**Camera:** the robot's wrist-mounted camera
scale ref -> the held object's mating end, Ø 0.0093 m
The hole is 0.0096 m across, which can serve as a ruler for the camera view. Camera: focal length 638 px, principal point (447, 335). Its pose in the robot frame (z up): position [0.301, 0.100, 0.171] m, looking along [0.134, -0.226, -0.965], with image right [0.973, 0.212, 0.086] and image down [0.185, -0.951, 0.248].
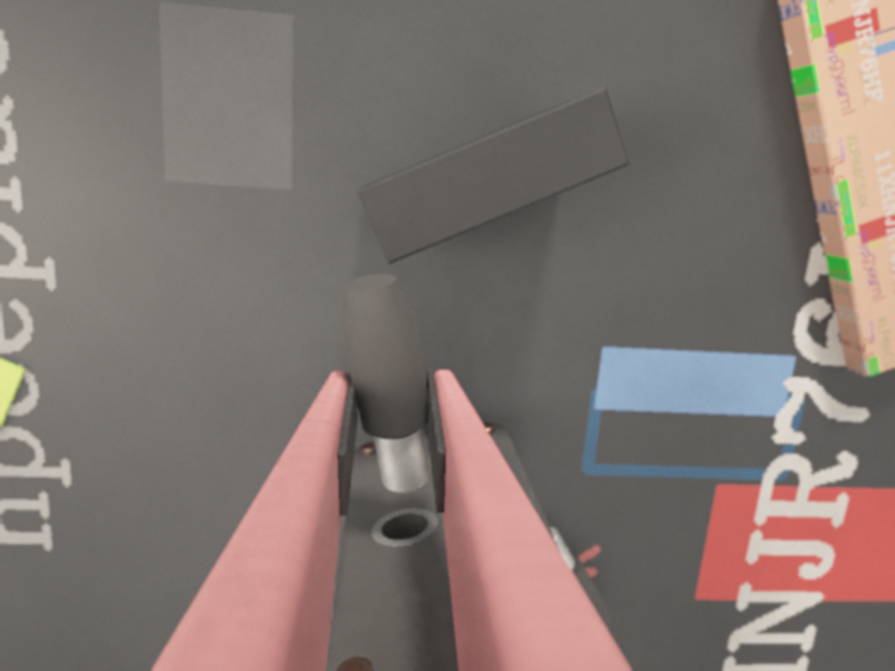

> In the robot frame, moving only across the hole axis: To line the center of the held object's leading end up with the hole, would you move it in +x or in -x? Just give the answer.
-x
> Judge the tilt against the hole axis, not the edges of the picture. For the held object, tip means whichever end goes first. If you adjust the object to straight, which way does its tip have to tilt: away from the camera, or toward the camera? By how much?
Toward the camera, 9 degrees
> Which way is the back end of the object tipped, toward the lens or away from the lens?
Toward the lens
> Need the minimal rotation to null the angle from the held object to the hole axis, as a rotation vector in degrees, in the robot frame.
[-8, -3, 0]
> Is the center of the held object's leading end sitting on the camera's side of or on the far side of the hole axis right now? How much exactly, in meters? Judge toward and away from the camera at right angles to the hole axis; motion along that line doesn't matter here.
0.004 m to the camera's side
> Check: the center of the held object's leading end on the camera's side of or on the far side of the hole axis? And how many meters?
0.004 m to the camera's side
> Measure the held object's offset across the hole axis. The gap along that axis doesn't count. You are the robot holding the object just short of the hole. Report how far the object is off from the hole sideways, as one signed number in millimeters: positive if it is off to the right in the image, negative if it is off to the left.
+2 mm
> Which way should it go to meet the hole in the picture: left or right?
Left
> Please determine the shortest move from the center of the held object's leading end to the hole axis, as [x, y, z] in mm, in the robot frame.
[-2.3, -0.9, -4.3]
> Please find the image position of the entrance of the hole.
(404, 526)
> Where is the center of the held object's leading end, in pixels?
(407, 482)
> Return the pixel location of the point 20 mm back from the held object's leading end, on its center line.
(390, 389)
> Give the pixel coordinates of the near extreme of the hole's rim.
(406, 539)
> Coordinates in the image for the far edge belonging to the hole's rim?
(402, 514)
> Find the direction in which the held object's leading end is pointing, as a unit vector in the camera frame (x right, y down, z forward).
[0.12, 0.91, 0.40]
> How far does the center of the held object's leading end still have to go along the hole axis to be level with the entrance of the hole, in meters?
0.012 m
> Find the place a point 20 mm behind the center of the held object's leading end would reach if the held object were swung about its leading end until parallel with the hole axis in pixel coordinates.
(389, 383)
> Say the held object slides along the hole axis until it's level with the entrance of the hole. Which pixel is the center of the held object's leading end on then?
(417, 536)
